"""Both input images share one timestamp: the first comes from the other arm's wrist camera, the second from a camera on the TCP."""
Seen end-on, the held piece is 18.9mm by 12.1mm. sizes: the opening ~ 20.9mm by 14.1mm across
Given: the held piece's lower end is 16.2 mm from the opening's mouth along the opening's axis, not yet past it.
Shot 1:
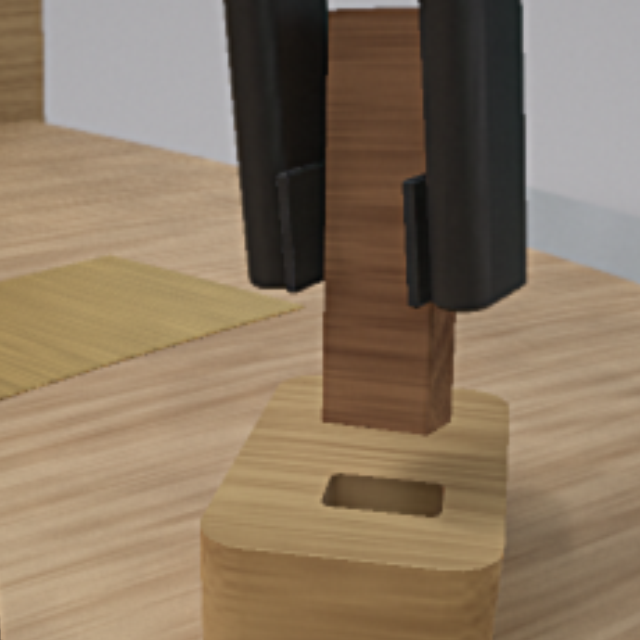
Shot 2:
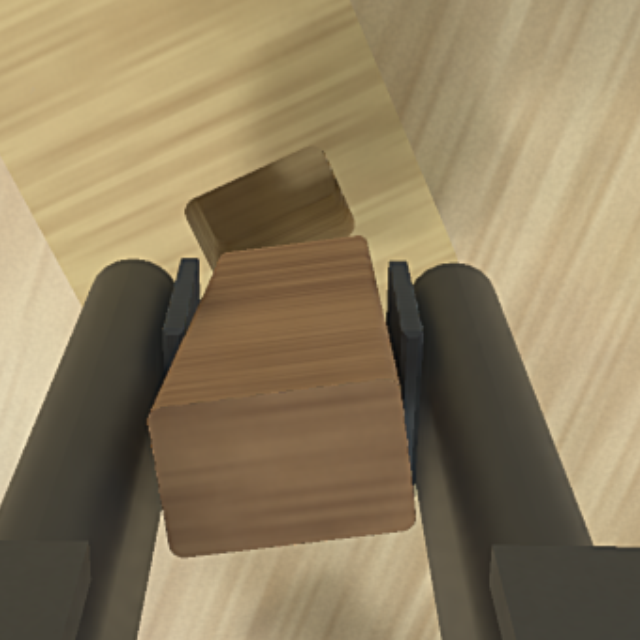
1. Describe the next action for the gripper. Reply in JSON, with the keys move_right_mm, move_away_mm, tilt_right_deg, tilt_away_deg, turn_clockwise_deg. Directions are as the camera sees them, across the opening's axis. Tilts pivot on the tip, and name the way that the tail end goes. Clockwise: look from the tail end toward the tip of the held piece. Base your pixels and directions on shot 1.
{"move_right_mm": 0.3, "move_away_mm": 5.7, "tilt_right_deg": 2, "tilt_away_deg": -9, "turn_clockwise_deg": -16}
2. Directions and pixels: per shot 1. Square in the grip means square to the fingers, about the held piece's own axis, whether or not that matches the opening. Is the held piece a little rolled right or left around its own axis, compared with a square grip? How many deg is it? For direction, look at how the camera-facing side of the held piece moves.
right, 8.4 deg
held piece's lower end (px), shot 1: (387, 421)
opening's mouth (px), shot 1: (384, 494)
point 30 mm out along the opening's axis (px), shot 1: (394, 331)
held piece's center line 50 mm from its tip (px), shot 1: (395, 116)
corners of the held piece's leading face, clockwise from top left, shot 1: (319, 422), (349, 408), (453, 420), (427, 435)
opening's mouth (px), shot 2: (270, 218)
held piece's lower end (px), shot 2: (298, 290)
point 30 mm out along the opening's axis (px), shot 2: (287, 285)
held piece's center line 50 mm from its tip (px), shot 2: (288, 404)
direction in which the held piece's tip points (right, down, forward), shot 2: [0.01, -0.21, 0.98]
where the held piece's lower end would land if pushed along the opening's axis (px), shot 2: (288, 254)
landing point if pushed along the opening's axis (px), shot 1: (381, 508)
